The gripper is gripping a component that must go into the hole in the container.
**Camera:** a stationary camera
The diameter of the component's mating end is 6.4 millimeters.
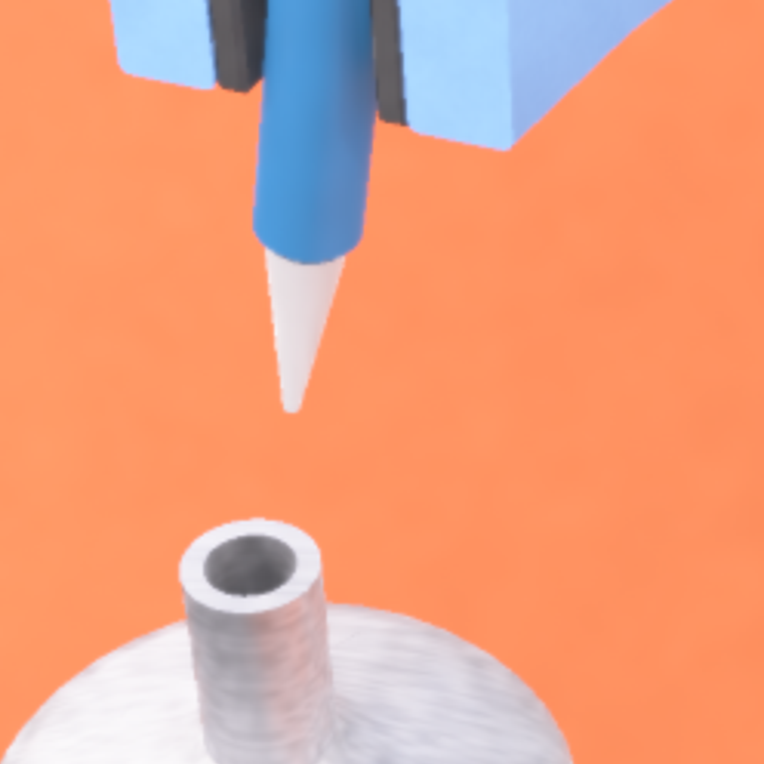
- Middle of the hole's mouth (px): (250, 565)
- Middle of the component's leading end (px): (291, 406)
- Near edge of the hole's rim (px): (253, 596)
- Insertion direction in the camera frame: [0.07, 0.79, 0.61]
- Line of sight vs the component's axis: 48°
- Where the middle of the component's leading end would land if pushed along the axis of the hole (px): (300, 492)
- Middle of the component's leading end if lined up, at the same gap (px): (239, 478)
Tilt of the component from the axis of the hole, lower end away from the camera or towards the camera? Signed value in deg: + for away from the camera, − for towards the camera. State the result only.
5
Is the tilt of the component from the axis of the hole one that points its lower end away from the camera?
Yes
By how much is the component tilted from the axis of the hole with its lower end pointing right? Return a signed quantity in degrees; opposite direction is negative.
-8
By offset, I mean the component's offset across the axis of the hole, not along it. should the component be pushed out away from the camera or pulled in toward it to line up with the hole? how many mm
pulled in toward the camera, 8 mm
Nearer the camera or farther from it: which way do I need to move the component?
Nearer the camera.
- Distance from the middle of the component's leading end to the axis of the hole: 9 mm
